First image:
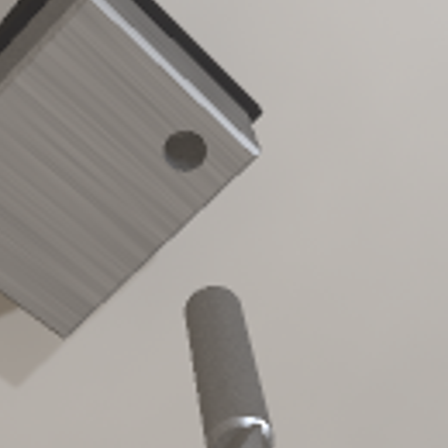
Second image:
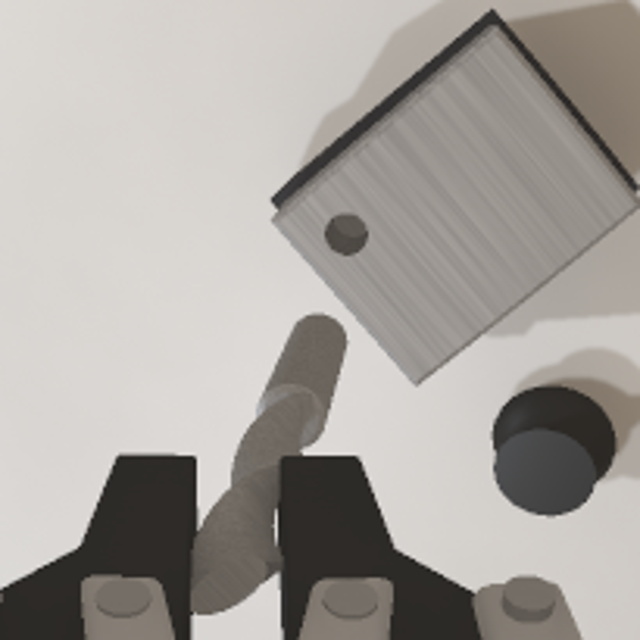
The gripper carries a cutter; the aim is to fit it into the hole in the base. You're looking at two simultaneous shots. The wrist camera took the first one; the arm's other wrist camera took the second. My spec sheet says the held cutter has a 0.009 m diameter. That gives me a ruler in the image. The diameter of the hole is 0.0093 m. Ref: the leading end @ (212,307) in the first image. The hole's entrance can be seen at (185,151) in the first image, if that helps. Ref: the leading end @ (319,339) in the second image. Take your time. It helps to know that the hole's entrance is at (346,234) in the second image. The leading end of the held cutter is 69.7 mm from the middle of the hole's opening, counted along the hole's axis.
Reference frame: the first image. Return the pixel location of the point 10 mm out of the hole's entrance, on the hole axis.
(189,169)
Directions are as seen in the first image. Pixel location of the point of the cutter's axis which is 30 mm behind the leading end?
(236,422)
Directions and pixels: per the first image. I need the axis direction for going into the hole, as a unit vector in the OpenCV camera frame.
[-0.15, -0.56, 0.81]
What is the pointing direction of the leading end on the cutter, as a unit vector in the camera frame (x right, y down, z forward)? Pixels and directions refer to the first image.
[-0.15, -0.57, 0.81]
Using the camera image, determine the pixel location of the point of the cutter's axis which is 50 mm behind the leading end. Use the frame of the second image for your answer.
(273,464)
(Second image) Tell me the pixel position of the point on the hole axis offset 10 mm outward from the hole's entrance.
(342,244)
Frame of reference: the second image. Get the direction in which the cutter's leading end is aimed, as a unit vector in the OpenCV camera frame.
[0.19, -0.22, 0.96]
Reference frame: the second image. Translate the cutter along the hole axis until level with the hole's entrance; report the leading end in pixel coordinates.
(352,245)
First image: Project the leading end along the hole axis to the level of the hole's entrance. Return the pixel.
(178,141)
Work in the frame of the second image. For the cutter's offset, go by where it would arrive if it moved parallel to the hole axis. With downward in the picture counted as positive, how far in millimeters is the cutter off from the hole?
+2.3 mm
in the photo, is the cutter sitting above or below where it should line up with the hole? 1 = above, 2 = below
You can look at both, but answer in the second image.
2
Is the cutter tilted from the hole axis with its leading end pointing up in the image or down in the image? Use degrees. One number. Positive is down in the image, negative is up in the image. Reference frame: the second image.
0
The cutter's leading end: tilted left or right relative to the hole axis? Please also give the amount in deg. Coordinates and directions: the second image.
0°
